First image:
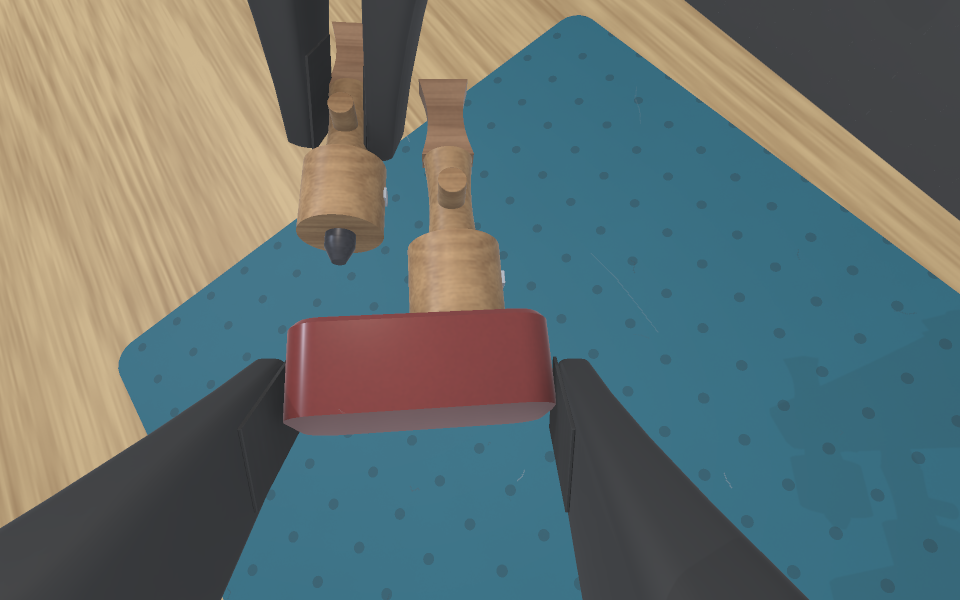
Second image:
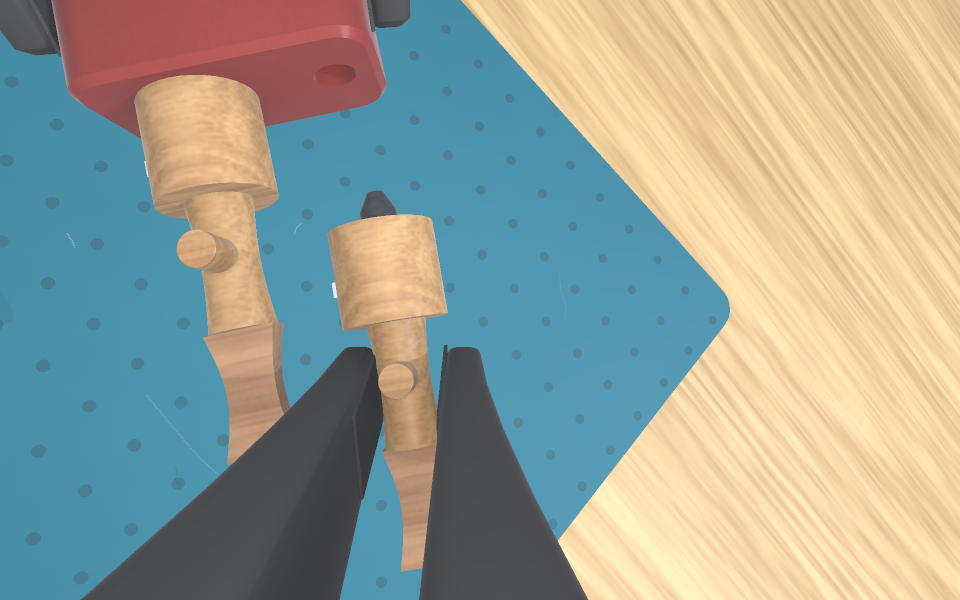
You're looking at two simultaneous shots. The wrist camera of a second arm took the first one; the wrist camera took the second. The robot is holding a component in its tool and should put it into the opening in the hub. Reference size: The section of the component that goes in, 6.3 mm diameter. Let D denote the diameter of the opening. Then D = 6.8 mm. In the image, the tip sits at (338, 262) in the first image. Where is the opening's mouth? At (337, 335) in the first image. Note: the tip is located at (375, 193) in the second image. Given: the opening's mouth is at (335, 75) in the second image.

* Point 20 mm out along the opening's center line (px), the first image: (339, 235)
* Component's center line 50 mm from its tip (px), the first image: (352, 69)
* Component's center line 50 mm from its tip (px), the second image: (422, 486)
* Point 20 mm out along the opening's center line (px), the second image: (361, 196)
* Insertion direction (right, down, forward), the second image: [-0.22, -0.97, 0.06]
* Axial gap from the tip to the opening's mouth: 0.0178 m
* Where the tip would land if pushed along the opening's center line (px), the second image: (354, 94)
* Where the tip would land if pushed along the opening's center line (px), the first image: (337, 346)
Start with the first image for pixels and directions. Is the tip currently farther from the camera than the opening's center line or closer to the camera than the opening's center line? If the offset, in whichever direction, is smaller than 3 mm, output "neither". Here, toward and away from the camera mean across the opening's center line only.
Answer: Farther
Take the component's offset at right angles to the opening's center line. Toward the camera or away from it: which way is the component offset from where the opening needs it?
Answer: Away
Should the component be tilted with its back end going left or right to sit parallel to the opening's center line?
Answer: Left
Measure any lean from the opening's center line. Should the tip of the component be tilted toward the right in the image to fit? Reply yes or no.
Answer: yes
